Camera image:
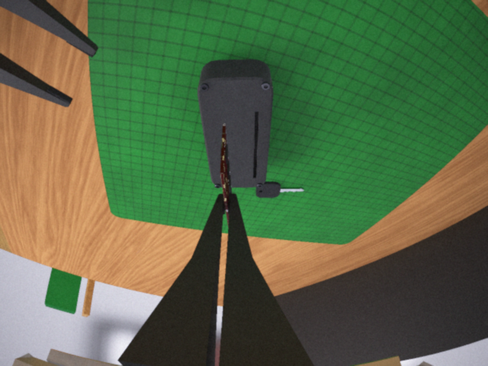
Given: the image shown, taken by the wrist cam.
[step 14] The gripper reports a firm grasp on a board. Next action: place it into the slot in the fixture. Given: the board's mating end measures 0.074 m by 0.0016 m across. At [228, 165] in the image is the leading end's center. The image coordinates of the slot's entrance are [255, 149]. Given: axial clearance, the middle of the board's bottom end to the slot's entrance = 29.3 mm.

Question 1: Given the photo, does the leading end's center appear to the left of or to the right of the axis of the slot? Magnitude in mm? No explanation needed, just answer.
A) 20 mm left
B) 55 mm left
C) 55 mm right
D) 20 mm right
A
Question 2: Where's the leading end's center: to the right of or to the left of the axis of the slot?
left
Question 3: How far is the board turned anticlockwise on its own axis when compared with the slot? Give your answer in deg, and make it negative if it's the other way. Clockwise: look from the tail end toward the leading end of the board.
1
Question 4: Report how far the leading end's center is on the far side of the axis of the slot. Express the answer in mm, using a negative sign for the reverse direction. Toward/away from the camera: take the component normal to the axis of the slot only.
-17
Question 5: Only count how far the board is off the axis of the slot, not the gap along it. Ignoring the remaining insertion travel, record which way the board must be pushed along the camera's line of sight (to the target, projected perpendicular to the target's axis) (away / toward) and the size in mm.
Away, 17 mm
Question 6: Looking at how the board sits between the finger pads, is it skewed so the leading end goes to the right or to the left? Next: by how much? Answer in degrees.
0°
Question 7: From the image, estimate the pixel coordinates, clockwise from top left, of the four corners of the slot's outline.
[255, 112], [259, 112], [256, 177], [253, 178]
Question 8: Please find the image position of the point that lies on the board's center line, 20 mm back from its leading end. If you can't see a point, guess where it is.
[227, 190]
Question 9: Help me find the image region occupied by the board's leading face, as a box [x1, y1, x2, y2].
[222, 125, 232, 194]
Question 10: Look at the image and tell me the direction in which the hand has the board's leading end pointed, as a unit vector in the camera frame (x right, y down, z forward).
[-0.01, -0.81, 0.59]
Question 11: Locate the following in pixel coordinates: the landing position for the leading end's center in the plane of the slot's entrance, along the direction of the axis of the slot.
[229, 134]
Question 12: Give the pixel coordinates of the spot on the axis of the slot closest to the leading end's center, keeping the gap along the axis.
[257, 179]
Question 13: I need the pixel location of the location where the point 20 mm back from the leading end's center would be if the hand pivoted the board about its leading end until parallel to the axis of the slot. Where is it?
[227, 190]
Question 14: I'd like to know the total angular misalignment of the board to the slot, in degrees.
0°
